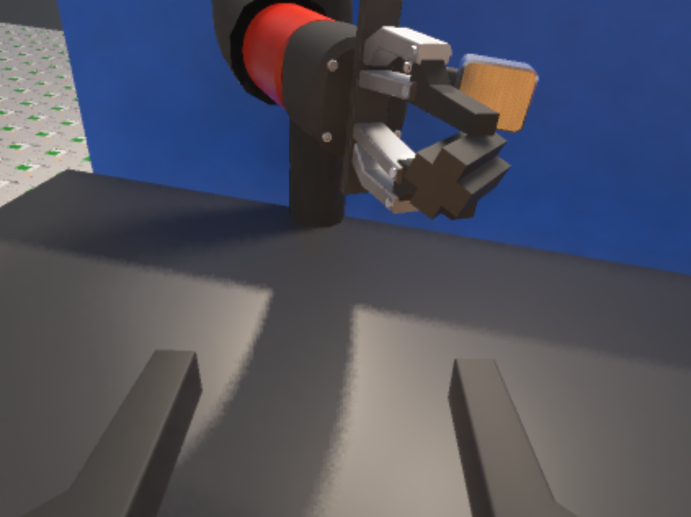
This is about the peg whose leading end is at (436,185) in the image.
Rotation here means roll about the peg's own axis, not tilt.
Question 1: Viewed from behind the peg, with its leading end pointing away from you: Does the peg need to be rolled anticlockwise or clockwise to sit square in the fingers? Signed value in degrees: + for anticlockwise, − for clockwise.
-20
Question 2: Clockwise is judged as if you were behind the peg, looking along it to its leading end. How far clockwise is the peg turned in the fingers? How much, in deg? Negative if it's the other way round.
-20
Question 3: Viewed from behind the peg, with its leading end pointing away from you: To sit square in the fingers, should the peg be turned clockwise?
Yes
